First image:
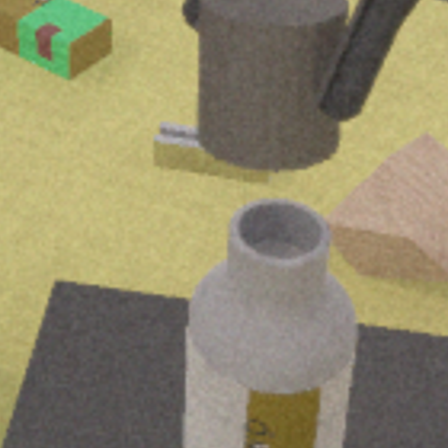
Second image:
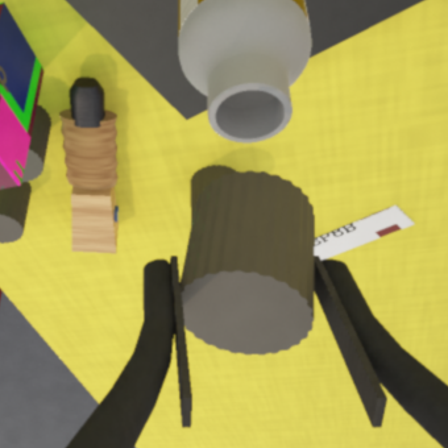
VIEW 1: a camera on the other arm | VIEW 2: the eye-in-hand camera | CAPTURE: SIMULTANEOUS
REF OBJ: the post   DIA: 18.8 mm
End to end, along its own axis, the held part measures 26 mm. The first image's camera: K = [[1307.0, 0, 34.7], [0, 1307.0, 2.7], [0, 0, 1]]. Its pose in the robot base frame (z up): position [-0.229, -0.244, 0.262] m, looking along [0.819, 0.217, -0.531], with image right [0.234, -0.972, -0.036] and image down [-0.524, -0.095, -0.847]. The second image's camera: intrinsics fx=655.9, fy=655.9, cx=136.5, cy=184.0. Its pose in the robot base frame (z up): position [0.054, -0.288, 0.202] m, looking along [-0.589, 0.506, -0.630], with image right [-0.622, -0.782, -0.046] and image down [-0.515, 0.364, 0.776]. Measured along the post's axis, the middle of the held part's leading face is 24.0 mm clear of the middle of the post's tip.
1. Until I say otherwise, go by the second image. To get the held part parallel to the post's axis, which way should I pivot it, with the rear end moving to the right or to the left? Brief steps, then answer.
Leading end at (253, 215)
20 mm back along its center line: (246, 290)
If it were straight, that would be at (260, 300)
The difference has a component of 13.5 px to the left
At about 5.4 px/mm, that's 13.5 / 5.4 = 2.5 mm
Its rear end leans asin(2.5 / 20) = 7° that way, so its leading end points to the right
So: right
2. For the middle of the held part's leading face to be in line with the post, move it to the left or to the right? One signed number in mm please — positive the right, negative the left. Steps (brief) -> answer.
Leading end at (253, 215), post at (249, 115)
Gap along the axis ≈ 24.0 mm
Pushed straight on, it lands at (246, 131)
Its miss has a component of 4.4 px to the left
Scale that way ≈ 4.45 px/mm
Offset = 4.4 / 4.45 = 1.0 mm
So: 1.0
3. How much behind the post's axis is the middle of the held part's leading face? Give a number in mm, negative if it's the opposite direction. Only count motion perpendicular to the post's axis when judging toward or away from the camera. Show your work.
The second image: leading end at (253, 215), post at (249, 115)
The first image: leading end at (267, 139), post at (279, 229)
Let g be the gap along the axis, d the offset away from the second image's camera, and s the offset to the right in the second image
s ≈ -1.0 mm
In the second image it looks 20.6 mm out along the axis: 0.71 g + 0.7 d = 20.6
In the first image it looks 15.3 mm out along the axis: 0.75 g - 0.58 d - 0.32 s = 15.3
Solving: g = 23.9 mm, d = 5.1 mm
So: 5.1
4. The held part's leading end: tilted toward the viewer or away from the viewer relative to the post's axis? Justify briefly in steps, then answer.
If it were straight, the held part would be seen about 54° from end-on
It's seen about 45° from end-on
Its rear end leans 54 - 45 = 9° toward the viewer, so its leading end points away from the viewer
So: away
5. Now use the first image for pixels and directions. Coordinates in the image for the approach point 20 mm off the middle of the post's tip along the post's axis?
(286, 144)
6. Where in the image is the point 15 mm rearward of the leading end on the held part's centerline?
(271, 59)
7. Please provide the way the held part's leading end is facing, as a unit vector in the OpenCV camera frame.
[0.02, 0.94, 0.34]
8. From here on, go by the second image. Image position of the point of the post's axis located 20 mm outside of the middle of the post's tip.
(256, 184)
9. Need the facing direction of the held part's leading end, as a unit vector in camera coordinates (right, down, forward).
[0.20, -0.67, 0.72]
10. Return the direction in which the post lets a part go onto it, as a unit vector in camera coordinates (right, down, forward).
[0.05, -0.78, 0.63]
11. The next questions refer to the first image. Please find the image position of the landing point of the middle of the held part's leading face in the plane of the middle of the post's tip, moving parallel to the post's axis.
(259, 242)
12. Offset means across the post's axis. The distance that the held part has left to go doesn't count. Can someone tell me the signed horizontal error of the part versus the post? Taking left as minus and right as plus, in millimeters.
-3.4 mm
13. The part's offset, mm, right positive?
-3.4 mm
